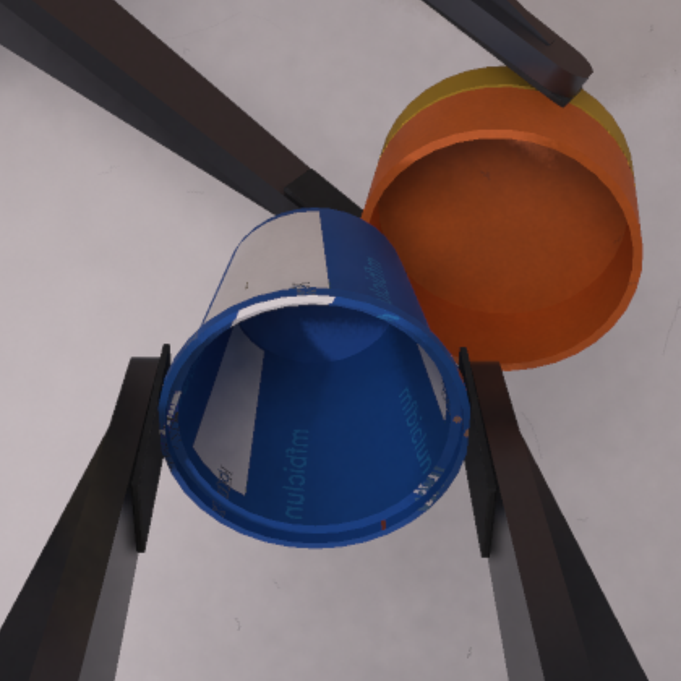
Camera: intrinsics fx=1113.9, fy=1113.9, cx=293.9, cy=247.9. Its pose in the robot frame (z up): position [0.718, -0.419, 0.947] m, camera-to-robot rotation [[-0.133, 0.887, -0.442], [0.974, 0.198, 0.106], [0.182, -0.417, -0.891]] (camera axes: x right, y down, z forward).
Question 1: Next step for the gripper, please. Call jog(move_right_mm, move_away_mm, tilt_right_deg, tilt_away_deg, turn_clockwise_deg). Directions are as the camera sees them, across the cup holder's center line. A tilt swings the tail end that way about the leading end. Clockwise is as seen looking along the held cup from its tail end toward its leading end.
jog(27.1, -11.5, -10, 5, 0)
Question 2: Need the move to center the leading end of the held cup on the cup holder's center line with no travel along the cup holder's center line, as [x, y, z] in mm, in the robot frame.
[-3.1, 25.4, 14.5]
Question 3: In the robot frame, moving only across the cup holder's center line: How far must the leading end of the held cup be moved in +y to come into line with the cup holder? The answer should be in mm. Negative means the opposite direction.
25
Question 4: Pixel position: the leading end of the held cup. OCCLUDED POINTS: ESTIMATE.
(314, 289)
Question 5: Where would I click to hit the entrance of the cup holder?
(495, 257)
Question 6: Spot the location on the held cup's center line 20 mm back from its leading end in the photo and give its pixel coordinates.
(314, 357)
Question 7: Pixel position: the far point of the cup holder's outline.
(467, 359)
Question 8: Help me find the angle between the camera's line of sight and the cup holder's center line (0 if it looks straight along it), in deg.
31
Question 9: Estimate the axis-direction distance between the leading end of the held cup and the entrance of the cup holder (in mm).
3
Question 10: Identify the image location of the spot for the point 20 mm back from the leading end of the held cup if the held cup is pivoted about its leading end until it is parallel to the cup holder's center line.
(290, 362)
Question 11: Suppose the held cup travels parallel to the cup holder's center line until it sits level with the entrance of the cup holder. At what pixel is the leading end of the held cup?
(318, 279)
